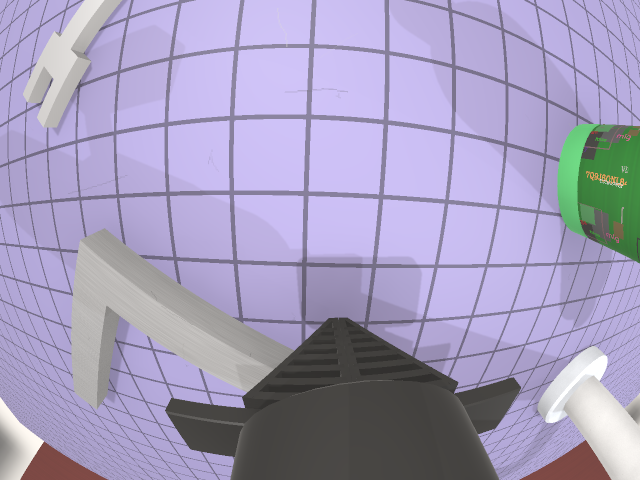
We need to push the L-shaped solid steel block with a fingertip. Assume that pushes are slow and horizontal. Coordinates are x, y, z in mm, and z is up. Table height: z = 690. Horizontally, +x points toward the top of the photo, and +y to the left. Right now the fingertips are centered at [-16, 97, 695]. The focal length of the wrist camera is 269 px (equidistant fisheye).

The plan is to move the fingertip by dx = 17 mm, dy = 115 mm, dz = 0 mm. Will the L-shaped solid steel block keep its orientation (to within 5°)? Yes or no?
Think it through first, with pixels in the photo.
The push goes from [337, 324] to [110, 283].
In the photo, it goes mostly left.
The center of mass is at [151, 351]. Projected to the push's height, it's at [154, 347].
The push's line passes above the center of mass.
Pushing left, above the center of mass, turns it counterclockwise.
Answer: No
